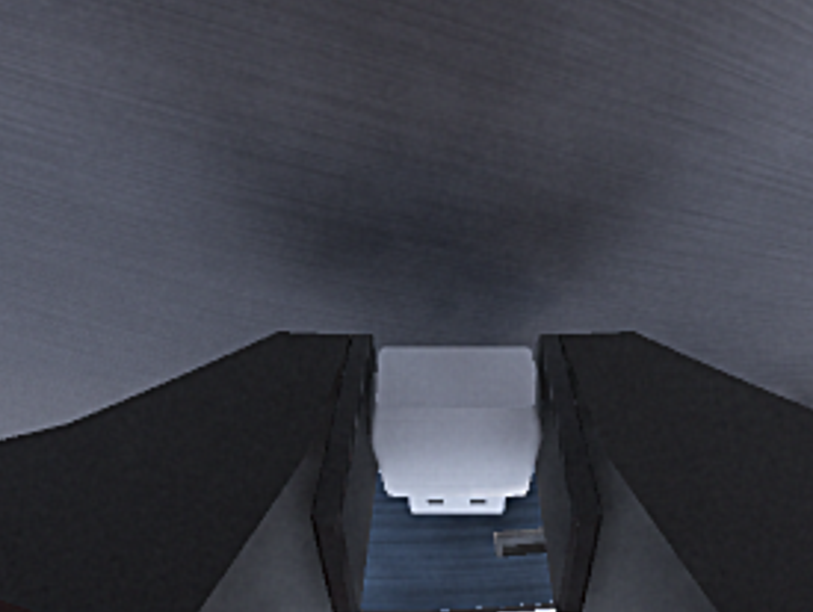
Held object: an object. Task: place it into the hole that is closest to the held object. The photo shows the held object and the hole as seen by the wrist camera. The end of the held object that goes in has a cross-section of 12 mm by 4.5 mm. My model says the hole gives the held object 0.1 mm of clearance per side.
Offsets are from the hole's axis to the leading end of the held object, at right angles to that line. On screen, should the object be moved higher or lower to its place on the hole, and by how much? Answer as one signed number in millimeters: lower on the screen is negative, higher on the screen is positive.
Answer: -3.2 mm
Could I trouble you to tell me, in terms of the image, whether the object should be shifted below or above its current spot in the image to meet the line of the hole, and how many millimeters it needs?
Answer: Below, 3.2 mm
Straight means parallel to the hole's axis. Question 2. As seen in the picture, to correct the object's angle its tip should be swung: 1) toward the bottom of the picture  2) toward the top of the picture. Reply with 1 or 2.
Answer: 2
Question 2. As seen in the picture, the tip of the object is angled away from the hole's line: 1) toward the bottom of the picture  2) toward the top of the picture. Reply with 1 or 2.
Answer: 1
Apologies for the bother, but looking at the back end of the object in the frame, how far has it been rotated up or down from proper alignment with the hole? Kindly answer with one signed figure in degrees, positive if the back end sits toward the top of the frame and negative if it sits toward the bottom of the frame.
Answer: +7.6°
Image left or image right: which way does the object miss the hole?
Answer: Image left
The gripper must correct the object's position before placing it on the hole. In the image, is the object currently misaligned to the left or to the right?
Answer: To the left
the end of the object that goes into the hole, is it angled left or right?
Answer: left
